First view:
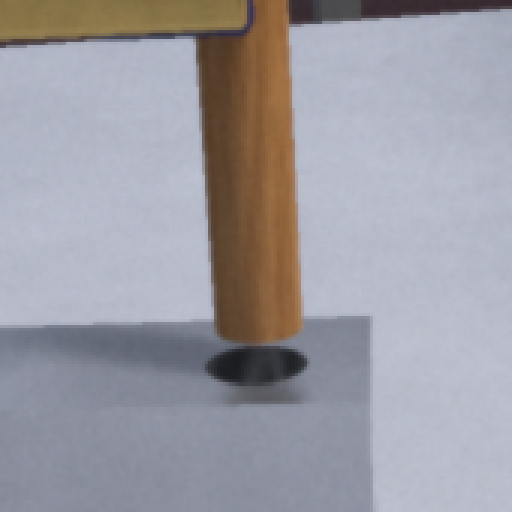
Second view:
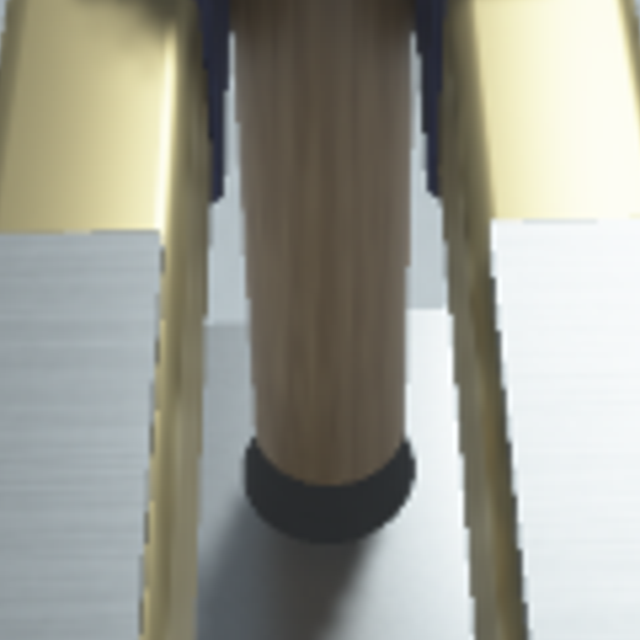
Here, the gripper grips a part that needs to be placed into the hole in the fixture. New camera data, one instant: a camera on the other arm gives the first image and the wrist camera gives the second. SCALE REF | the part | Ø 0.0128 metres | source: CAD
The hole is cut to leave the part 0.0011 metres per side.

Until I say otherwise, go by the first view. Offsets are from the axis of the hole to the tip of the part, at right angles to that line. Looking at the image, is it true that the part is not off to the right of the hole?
No
